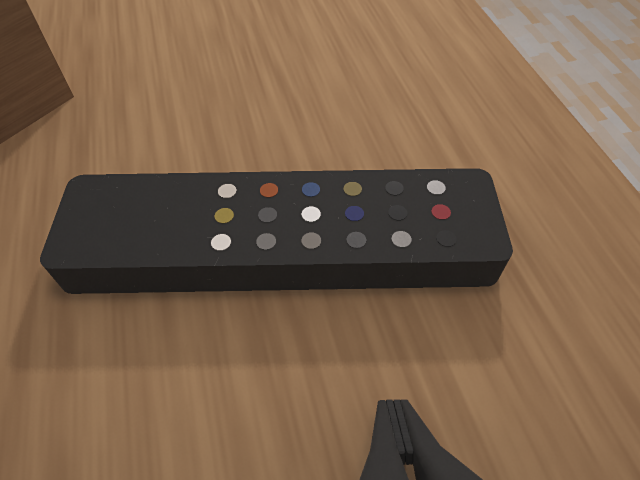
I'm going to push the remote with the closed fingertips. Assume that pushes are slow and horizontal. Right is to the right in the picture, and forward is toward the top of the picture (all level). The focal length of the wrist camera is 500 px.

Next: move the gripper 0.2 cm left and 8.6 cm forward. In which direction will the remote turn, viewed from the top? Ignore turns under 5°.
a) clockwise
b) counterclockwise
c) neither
b
